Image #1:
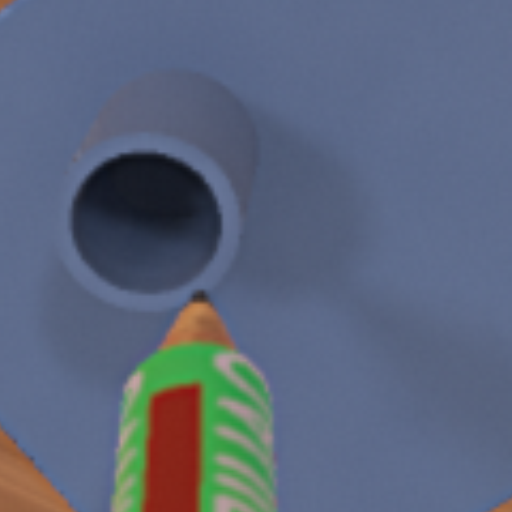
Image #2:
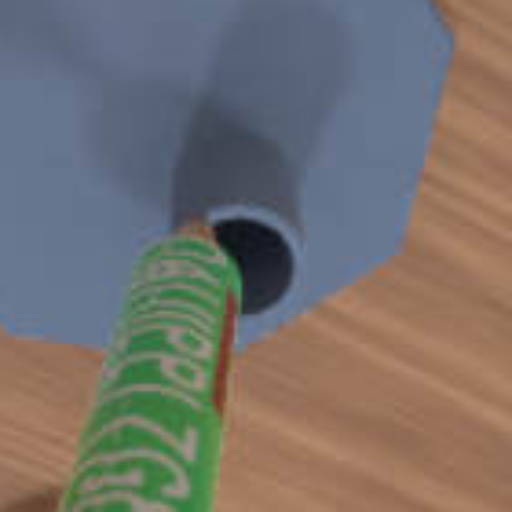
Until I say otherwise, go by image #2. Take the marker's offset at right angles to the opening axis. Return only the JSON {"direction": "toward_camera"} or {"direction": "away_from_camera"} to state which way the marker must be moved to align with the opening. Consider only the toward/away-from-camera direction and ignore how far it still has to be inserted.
{"direction": "away_from_camera"}
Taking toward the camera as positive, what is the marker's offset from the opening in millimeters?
7.5 mm
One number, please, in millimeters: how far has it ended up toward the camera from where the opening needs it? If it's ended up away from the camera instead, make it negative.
+7.5 mm
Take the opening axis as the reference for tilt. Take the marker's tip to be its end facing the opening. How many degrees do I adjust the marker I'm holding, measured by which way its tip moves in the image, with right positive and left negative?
-5°
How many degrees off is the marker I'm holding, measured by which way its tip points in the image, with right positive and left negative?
5°
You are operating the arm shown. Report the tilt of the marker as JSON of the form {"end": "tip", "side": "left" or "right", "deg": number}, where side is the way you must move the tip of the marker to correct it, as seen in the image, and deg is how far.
{"end": "tip", "side": "left", "deg": 5}
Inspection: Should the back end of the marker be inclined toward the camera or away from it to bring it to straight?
The back end should be inclined 5° away from the camera.
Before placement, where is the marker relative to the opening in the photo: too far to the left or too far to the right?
It's too far to the left.
